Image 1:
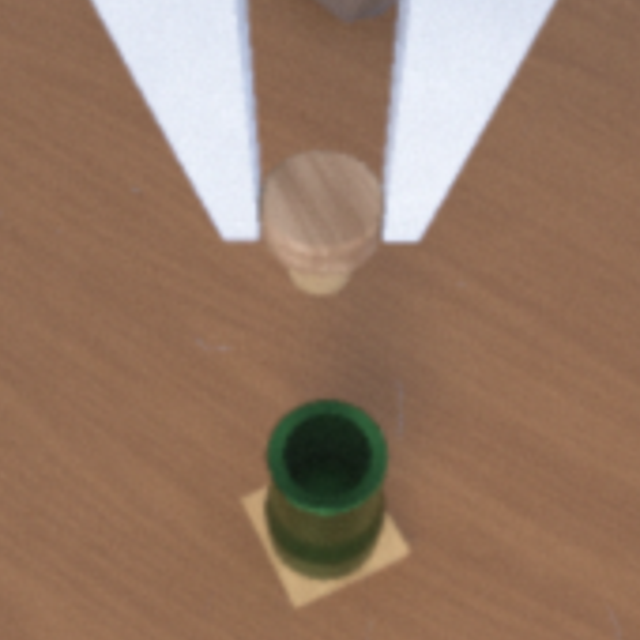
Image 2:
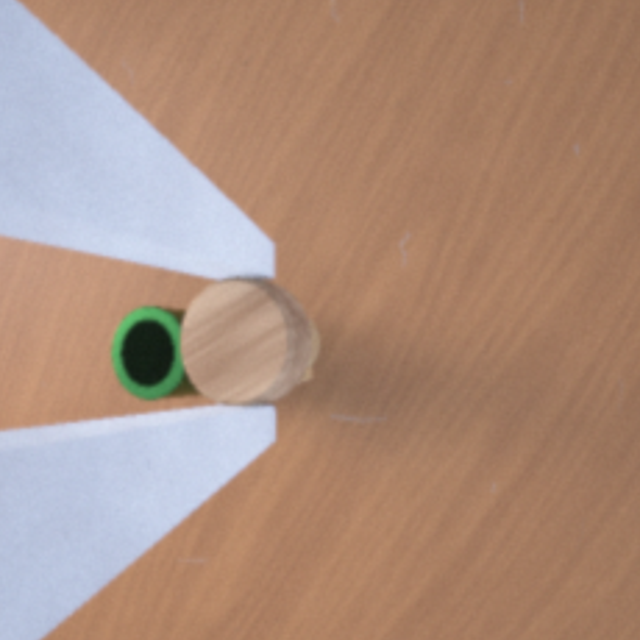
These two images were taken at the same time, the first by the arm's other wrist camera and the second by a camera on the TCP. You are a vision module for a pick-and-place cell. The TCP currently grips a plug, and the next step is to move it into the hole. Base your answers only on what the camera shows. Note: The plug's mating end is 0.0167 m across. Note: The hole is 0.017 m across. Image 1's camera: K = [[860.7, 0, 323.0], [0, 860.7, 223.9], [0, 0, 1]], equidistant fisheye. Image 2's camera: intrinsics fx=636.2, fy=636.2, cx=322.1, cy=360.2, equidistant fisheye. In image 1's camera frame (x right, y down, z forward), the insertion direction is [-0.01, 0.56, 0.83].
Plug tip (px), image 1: (319, 267)
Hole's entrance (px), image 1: (327, 454)
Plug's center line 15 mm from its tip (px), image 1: (321, 228)
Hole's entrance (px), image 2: (146, 353)
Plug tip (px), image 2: (291, 342)
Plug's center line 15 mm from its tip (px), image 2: (259, 342)
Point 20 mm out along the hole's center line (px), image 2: (93, 352)
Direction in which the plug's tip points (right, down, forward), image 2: [0.37, -0.02, 0.93]
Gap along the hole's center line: 3 mm
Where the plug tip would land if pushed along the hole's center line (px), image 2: (296, 343)
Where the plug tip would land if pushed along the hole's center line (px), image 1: (319, 274)
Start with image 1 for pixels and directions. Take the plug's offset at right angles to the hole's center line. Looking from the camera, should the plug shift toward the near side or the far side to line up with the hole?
Near side
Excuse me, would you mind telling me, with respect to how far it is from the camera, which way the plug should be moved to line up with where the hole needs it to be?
Nearer the camera
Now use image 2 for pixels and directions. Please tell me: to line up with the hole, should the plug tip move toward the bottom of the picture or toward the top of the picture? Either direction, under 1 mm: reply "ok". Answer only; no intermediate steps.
Down
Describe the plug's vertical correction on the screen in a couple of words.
Move it down
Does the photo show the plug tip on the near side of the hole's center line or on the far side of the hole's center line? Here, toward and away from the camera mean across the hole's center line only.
Near side
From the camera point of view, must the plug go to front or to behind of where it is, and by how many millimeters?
To behind, 40 mm
